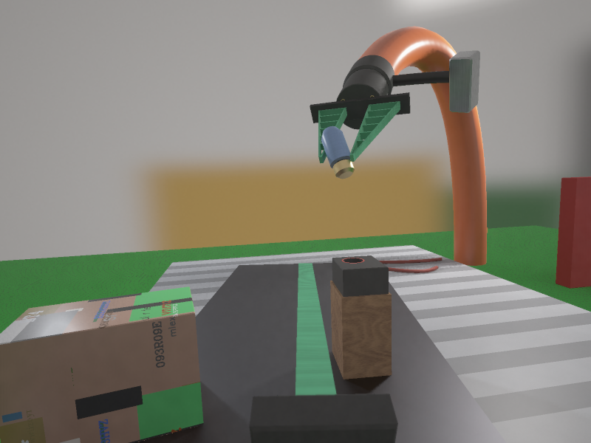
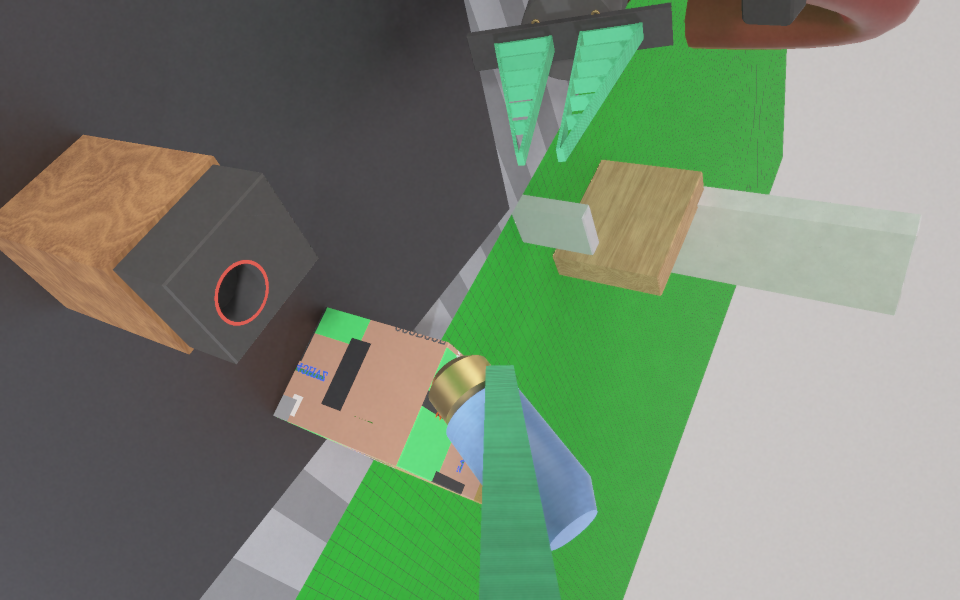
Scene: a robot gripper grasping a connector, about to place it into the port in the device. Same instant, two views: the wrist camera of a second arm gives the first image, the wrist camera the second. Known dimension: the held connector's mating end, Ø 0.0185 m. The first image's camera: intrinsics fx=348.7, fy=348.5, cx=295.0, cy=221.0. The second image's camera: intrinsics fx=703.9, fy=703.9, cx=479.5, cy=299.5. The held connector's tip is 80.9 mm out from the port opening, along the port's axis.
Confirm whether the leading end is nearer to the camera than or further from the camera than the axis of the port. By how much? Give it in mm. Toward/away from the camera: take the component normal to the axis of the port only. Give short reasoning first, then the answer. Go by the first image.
The first image: leading end at (346, 175), port at (353, 260)
The second image: leading end at (452, 372), port at (242, 292)
Let g be the gap along the axis, d the offset away from the first image's camera, and s the offset to the right in the first image
s ≈ -5.1 mm
In the first image it looks 78.9 mm out along the axis: 0.97 g + 0.24 d = 78.9
In the second image it looks 4.4 mm across the axis (down is positive): 0.76 d - 0.65 s = 4.4
Solving: g = 81.0 mm, d = 1.4 mm
Answer: Further, 1.4 mm
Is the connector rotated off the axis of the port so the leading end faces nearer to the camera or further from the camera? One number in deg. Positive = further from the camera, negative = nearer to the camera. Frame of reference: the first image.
-26
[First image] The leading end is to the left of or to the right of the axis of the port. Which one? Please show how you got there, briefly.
Leading end at (346, 175), port at (353, 260)
Gap along the axis ≈ 80.9 mm
Pushed straight in, it lands at (347, 260)
Its miss has a component of 5.4 px to the left
Scale that way ≈ 1.06 px/mm
Offset = 5.4 / 1.06 = 5.1 mm
Answer: Left
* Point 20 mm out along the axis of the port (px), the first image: (352, 239)
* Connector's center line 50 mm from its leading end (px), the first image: (330, 131)
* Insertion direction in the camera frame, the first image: [0.04, 0.99, 0.12]
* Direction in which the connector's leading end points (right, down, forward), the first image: [0.26, 0.90, -0.35]
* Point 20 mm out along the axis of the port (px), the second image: (287, 306)
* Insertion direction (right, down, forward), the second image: [-0.85, -0.21, 0.49]
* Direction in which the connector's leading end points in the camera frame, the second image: [-0.56, -0.65, 0.51]
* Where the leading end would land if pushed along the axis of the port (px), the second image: (245, 308)
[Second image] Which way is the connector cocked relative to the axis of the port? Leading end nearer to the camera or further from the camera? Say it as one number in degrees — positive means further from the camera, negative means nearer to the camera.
3
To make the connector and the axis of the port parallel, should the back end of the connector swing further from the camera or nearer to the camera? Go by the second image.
Further
